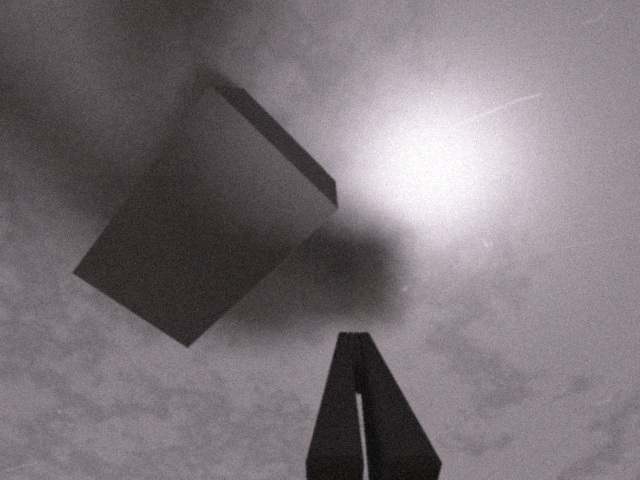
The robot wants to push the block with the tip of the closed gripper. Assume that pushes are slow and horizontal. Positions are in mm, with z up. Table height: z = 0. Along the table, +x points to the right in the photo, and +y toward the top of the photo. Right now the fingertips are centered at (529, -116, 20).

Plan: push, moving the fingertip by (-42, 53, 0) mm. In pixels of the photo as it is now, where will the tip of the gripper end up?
(217, 206)

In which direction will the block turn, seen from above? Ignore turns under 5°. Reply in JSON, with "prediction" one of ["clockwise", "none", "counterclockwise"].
{"prediction": "counterclockwise"}
